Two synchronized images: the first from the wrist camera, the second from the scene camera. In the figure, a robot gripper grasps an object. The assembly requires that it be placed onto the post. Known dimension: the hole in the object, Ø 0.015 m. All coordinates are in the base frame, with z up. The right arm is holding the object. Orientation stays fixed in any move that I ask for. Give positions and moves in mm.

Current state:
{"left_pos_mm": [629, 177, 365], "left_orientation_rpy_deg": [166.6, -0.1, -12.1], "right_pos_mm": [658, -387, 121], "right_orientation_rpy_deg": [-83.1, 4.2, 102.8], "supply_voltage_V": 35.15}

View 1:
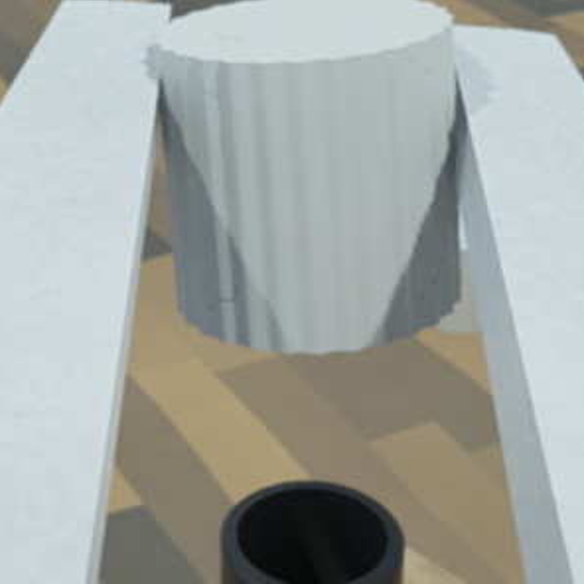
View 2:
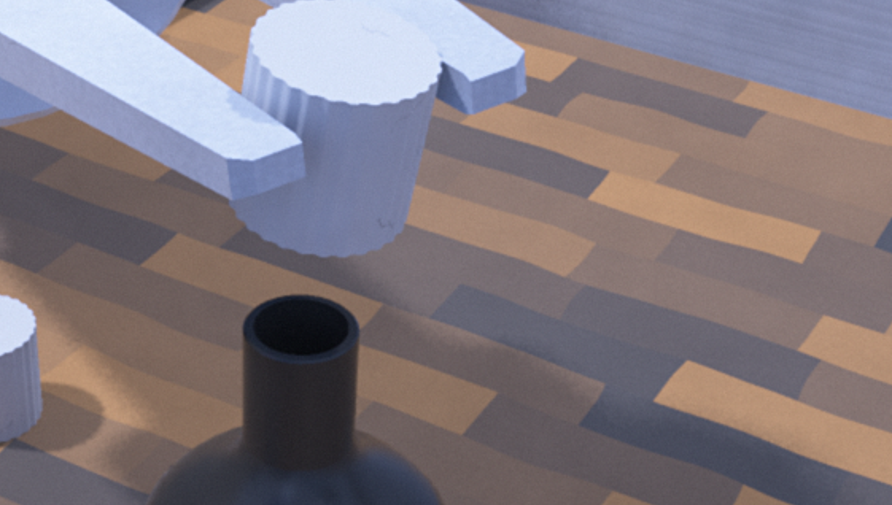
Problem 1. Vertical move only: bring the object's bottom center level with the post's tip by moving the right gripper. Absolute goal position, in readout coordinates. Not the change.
[658, -387, 102]
